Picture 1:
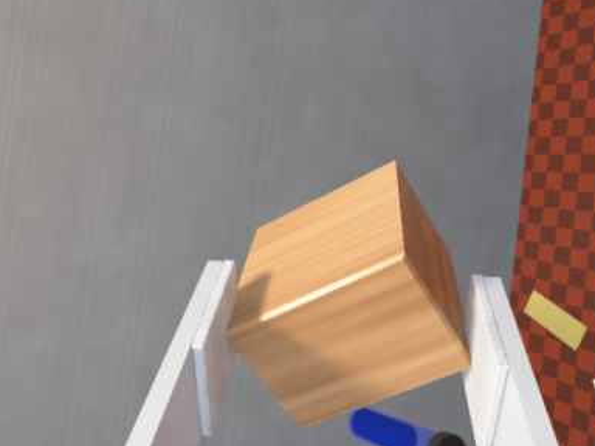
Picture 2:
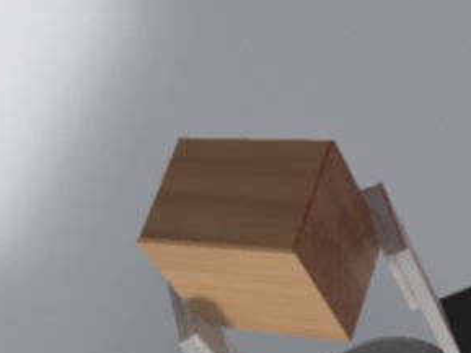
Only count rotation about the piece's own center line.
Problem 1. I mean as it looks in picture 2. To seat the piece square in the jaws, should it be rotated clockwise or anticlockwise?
anticlockwise

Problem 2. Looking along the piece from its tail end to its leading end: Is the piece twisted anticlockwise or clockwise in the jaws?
anticlockwise

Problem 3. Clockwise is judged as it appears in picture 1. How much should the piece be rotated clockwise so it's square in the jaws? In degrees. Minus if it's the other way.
32.0

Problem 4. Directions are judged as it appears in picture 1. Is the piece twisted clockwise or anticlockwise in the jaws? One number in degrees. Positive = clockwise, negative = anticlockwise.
-32.0
